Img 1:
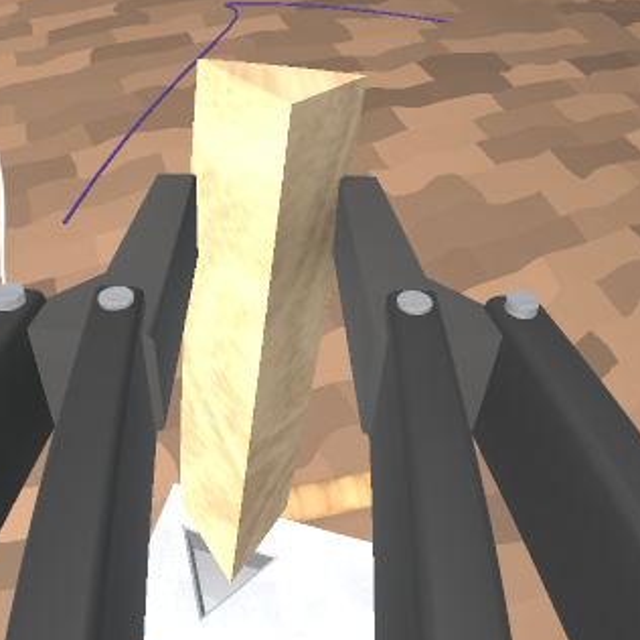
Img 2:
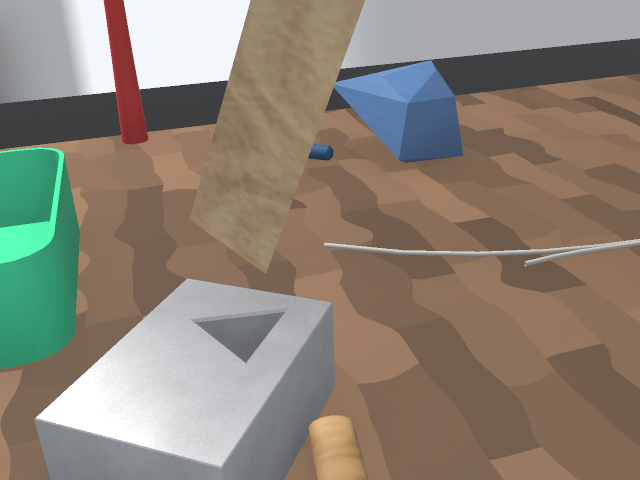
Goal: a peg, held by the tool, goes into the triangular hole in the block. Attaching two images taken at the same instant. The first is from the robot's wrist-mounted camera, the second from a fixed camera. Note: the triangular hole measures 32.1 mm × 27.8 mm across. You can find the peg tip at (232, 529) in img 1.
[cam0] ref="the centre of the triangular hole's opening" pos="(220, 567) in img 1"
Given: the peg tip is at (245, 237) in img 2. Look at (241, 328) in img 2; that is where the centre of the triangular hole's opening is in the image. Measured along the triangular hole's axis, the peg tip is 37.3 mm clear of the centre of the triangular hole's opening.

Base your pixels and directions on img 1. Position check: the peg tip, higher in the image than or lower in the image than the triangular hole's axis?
Higher
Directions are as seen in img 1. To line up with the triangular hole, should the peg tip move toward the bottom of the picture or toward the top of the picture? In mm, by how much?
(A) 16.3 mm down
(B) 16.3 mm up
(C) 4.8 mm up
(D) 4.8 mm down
D
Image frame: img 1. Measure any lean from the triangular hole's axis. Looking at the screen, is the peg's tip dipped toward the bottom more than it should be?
Yes
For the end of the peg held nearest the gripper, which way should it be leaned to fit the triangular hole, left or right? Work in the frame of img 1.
left
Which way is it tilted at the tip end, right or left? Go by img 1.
left
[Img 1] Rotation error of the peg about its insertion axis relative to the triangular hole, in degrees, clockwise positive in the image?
-17
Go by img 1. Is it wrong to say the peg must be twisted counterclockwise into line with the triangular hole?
Yes
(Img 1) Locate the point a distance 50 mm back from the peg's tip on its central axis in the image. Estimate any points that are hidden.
(247, 406)
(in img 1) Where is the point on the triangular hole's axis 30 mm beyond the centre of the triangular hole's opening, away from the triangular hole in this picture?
(216, 549)
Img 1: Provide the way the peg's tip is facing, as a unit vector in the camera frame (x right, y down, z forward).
[-0.10, 0.89, 0.45]
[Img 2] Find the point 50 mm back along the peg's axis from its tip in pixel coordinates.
(293, 93)
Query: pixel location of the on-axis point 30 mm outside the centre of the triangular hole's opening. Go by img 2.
(234, 251)
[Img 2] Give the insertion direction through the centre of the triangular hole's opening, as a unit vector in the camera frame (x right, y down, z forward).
[0.03, 0.90, 0.44]
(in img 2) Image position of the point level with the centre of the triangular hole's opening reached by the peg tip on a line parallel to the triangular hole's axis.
(253, 336)
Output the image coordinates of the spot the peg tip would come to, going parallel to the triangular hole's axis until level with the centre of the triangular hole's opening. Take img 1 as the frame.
(234, 554)
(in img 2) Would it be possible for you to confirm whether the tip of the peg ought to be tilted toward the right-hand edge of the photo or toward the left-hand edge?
It ought to be tilted toward the right-hand edge.
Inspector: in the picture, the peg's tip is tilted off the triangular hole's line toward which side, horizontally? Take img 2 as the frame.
Left
